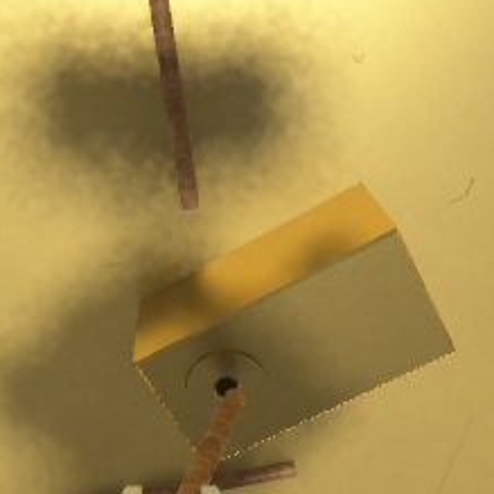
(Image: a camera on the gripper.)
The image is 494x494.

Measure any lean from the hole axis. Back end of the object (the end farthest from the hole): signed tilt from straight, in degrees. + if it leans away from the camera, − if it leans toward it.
-3°
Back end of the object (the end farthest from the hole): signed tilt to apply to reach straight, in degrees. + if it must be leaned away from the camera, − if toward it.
3°
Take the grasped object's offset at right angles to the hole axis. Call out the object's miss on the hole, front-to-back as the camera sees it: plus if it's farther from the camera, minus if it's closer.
-1.7 mm
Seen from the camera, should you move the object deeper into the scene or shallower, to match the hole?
Deeper
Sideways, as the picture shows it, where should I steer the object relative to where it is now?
Further left
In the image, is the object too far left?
No
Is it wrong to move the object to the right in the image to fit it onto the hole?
Yes
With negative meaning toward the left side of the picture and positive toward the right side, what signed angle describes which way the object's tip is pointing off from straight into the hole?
+18°
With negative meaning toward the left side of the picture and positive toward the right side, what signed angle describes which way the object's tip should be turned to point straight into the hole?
-18°
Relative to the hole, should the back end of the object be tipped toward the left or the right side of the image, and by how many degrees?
Toward the right side, 18 degrees
